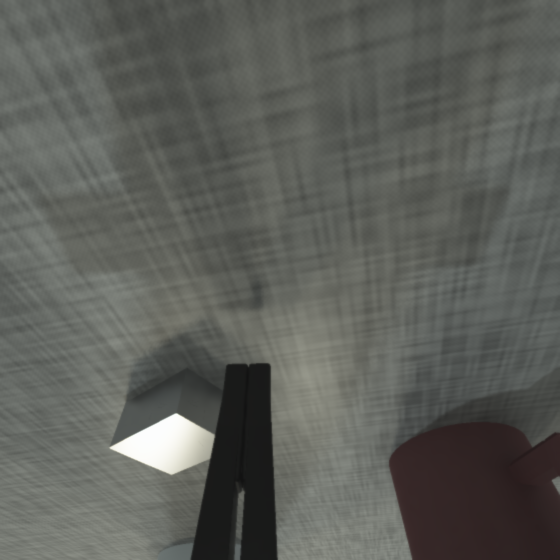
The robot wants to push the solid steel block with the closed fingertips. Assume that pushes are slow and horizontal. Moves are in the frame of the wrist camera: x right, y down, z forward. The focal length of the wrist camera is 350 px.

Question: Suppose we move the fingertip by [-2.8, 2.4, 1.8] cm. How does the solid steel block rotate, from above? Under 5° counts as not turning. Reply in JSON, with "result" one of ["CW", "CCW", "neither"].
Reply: {"result": "CCW"}

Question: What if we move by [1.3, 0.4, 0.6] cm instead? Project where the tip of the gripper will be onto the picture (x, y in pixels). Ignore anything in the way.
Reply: [288, 377]
